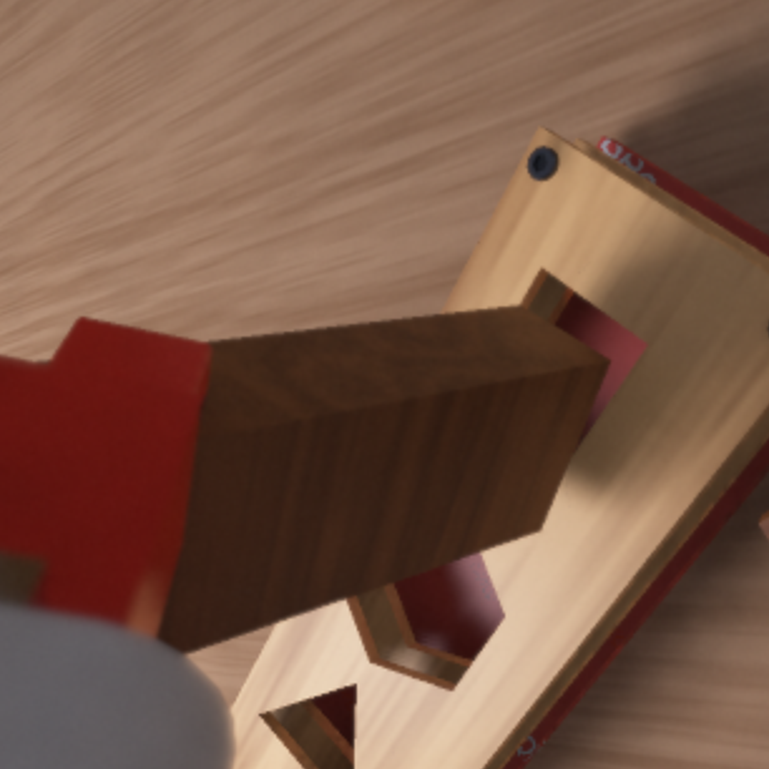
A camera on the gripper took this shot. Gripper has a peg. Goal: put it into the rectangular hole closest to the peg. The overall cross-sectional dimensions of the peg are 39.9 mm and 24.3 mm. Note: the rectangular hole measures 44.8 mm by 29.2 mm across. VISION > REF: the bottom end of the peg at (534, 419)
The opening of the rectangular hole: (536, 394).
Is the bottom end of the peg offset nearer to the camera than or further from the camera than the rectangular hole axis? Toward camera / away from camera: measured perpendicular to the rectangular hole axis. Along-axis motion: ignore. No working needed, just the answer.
Nearer
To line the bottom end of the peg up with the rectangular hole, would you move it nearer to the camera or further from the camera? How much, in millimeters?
4.9 mm further
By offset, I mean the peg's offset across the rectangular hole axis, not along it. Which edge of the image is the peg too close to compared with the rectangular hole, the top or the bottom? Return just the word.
bottom
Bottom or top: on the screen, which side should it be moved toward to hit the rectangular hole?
top
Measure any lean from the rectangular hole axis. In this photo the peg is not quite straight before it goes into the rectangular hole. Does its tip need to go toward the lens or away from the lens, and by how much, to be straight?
Away from the lens, 11°
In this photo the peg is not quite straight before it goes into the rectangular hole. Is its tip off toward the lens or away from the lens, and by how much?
Toward the lens, 11°
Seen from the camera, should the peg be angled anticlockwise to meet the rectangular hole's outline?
No
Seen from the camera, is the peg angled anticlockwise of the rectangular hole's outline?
Yes
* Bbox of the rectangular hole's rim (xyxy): [443, 266, 648, 515]
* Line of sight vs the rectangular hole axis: 29 deg
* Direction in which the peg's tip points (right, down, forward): [0.76, -0.23, 0.61]
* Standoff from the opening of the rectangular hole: 10.8 mm
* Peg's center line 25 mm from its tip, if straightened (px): (467, 430)
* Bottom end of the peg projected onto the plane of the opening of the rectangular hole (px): (559, 416)
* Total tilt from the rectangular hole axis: 11 deg
